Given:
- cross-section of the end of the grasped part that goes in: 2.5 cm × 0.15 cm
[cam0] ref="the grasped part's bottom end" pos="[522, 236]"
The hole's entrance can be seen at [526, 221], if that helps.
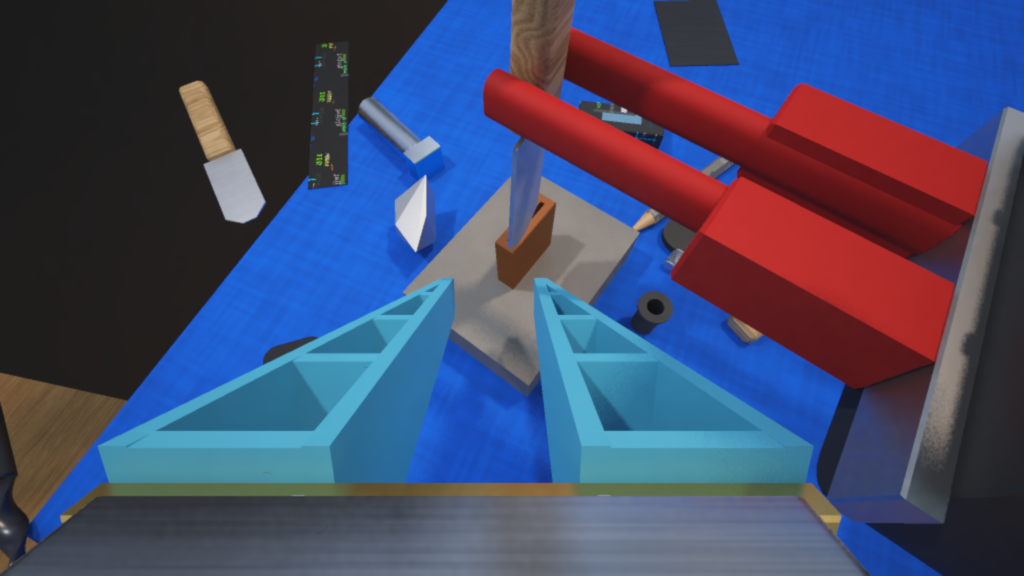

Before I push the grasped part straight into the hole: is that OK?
No. Swing the grasped part's top 2° left and 4° toward the camera, pivoting on its tip. Turn it 11° clockwise, as seen from its top. Move the grasped part 1.6 mm right and 11.1 mm away from the camera. Then slide it straight in.
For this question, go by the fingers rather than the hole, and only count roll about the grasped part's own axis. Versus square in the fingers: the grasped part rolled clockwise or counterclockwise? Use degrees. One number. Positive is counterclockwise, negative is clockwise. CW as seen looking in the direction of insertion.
11
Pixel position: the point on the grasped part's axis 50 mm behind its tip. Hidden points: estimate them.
[530, 146]
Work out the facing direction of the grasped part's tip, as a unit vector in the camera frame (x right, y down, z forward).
[-0.03, 0.47, 0.88]
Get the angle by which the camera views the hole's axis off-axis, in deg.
34°
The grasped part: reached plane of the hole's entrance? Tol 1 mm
no
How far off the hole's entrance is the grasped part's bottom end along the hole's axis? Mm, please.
5.5 mm
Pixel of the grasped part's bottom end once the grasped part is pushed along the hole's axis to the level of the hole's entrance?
[521, 243]
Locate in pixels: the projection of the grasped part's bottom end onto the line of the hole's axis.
[526, 214]
